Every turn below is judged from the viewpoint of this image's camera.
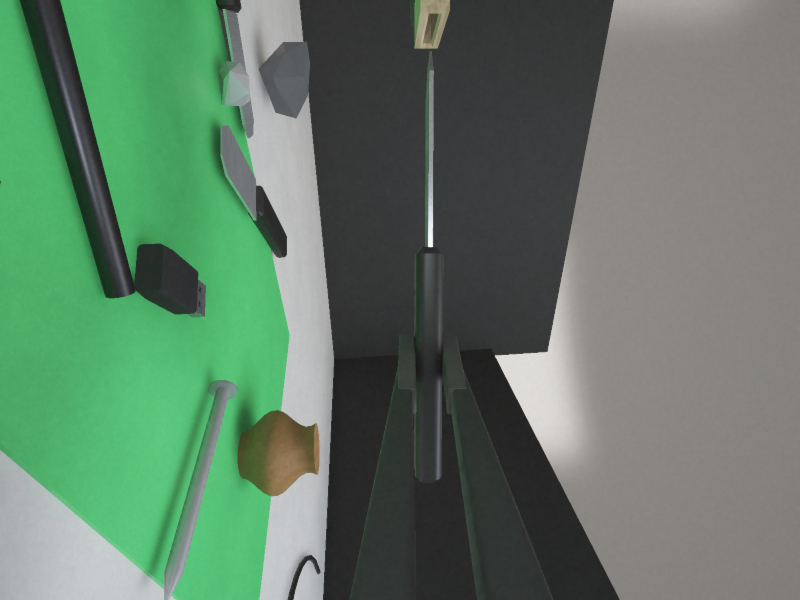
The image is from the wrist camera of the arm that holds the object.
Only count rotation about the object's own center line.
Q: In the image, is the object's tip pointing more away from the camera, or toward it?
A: away
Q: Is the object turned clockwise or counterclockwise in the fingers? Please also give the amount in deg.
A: 0°
